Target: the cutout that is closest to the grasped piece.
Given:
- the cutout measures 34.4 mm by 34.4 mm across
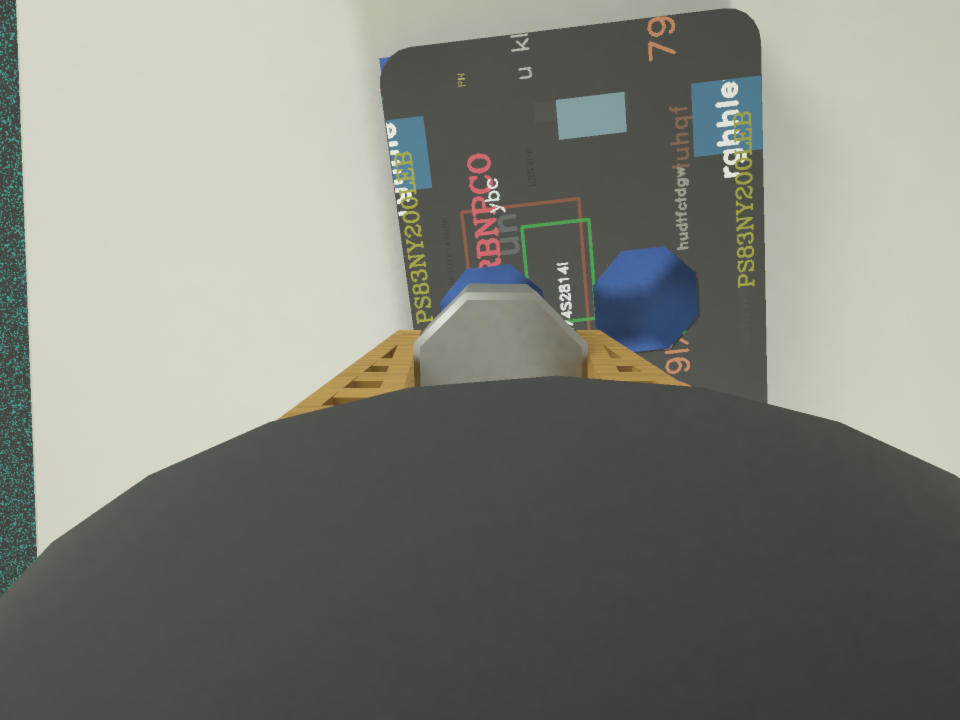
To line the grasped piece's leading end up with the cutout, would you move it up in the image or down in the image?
down
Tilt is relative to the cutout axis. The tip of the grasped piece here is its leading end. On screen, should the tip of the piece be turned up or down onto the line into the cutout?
up
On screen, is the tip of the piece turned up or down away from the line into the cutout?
down
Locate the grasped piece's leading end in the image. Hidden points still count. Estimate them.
[497, 351]
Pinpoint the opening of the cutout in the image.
[493, 318]
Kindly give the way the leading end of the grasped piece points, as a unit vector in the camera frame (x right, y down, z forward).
[0.01, -0.15, 0.99]
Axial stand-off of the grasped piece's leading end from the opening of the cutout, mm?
Hard to tell when looking along the axis: about 56 to 80 mm. A look from the side would help.
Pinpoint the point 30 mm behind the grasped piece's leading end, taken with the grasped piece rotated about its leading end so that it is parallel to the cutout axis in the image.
[501, 388]
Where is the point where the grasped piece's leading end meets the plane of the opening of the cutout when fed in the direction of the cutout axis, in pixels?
[491, 299]
